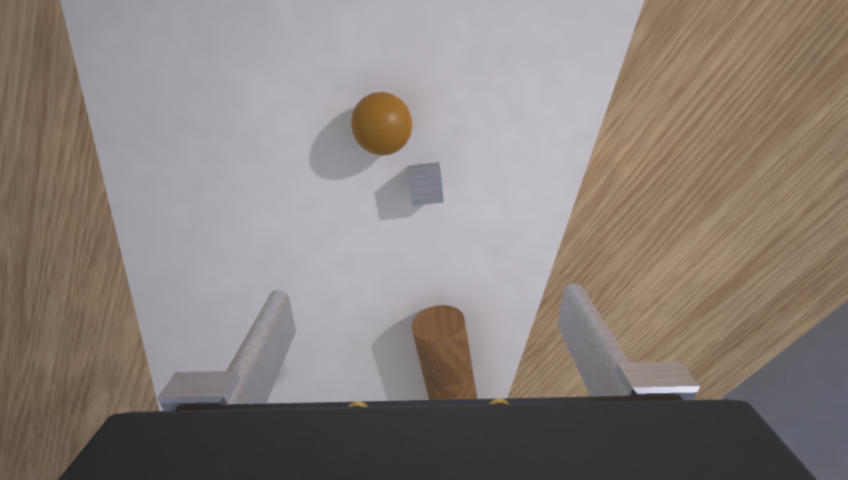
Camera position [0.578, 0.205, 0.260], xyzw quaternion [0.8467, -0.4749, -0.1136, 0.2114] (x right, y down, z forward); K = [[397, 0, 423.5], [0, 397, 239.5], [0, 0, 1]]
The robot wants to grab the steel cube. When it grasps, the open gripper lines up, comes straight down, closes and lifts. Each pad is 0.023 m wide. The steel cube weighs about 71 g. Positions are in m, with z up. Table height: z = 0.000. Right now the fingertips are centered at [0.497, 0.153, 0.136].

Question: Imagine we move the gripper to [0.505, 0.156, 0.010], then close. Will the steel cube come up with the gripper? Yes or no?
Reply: Yes

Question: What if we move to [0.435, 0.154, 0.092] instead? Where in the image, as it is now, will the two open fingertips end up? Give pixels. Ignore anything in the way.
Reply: [271, 337] and [458, 333]

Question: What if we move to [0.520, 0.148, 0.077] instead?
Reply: [355, 211] and [561, 206]

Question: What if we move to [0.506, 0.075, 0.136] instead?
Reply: [472, 371] and [712, 366]

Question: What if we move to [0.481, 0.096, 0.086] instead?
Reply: [405, 318] and [592, 314]

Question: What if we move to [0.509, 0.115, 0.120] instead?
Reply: [395, 306] and [631, 301]

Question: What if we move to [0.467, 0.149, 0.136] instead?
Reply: [275, 365] and [520, 360]

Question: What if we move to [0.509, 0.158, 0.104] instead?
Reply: [314, 242] and [545, 237]

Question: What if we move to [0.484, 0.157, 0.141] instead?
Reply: [268, 338] and [533, 332]
